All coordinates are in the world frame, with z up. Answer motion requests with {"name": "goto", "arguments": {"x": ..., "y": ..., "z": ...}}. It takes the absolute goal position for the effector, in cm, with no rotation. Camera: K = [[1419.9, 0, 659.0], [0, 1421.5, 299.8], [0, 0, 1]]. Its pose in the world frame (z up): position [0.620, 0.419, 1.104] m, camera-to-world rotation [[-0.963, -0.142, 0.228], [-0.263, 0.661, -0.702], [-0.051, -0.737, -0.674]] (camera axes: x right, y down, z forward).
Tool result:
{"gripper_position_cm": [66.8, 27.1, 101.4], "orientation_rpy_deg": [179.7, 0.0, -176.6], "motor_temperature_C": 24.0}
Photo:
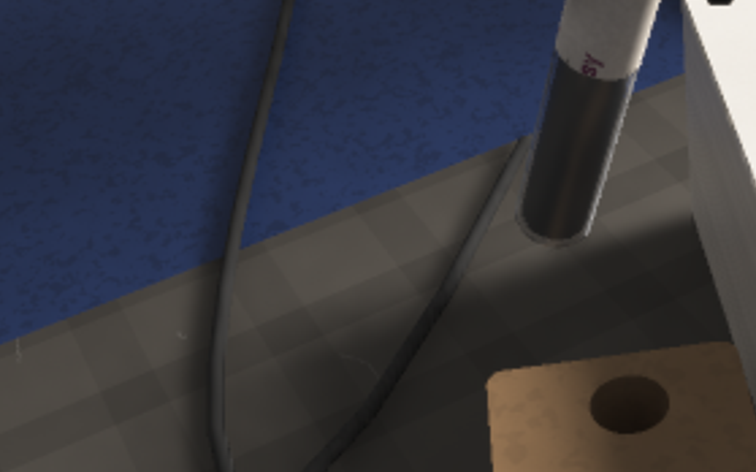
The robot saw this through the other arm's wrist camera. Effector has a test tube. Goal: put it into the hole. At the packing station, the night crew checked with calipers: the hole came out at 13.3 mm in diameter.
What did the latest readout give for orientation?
[179.7, 0.0, -176.6]
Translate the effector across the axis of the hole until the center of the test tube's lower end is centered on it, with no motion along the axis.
{"name": "goto", "arguments": {"x": 65.9, "y": 27.0, "z": 101.4}}
